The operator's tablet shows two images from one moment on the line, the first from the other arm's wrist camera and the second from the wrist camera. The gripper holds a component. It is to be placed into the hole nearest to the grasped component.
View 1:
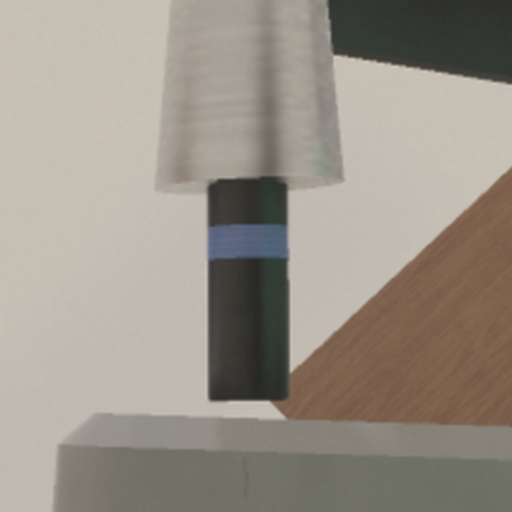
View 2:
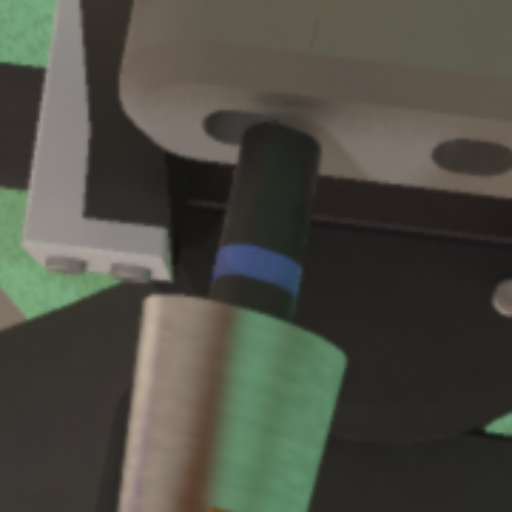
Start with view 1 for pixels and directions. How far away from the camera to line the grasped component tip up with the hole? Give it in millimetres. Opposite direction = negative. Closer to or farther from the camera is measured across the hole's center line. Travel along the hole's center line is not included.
-0.6

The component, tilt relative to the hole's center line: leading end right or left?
Right

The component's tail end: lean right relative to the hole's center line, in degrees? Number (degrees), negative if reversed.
-3.4

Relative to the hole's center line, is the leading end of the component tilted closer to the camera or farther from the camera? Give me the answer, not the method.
Farther

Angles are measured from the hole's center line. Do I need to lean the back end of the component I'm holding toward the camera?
No.

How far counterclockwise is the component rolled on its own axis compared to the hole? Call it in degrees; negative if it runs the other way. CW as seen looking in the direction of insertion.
-20.3

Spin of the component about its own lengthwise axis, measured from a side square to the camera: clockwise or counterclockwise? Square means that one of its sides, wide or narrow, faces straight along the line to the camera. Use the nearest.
Clockwise
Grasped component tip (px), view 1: (248, 400)
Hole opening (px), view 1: (204, 417)
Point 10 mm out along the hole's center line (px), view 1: (212, 281)
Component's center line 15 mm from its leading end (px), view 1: (248, 199)
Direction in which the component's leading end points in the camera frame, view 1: [0.02, 1.00, -0.07]
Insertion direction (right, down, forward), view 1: [-0.03, 0.99, -0.12]
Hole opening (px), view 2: (244, 129)
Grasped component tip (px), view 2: (283, 141)
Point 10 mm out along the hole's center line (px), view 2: (228, 242)
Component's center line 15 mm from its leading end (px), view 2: (248, 319)
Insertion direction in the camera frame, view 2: [0.11, -0.88, 0.46]
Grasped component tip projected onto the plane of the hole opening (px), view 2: (284, 126)
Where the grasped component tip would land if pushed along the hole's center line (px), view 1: (247, 418)
